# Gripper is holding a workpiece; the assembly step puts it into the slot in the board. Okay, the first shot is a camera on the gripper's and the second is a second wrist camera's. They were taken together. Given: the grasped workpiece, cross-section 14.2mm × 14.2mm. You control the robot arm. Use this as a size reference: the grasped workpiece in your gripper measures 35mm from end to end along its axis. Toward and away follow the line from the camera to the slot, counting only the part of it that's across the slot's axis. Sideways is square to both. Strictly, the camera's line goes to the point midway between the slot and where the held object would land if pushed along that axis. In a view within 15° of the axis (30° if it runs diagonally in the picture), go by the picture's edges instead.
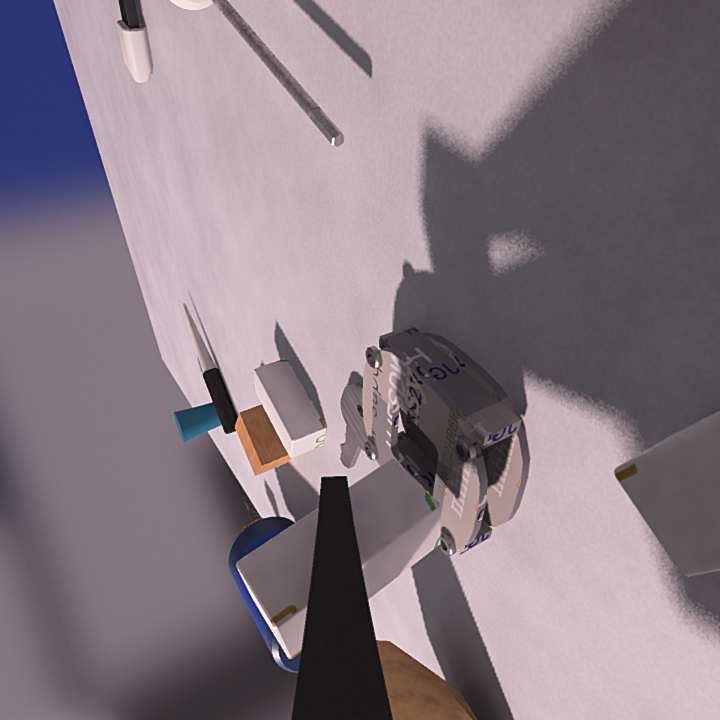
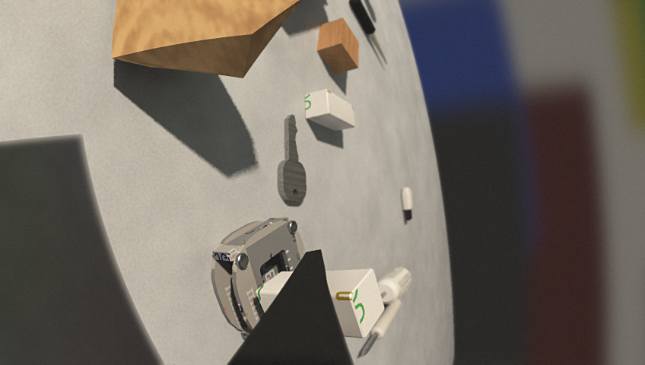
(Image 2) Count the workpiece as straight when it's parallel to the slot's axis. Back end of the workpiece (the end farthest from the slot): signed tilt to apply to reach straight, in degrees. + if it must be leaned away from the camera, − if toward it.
8°
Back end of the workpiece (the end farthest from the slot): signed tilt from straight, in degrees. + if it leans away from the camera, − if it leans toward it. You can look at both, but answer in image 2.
-8°
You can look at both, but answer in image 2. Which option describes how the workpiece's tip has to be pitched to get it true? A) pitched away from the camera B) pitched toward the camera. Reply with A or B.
B
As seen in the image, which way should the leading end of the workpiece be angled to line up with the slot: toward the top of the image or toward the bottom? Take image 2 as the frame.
top
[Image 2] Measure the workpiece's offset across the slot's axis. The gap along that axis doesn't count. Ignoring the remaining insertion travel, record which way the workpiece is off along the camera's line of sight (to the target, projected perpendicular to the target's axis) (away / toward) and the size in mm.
Toward, 9.2 mm
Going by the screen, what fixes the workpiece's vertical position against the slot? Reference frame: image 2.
Bring it higher
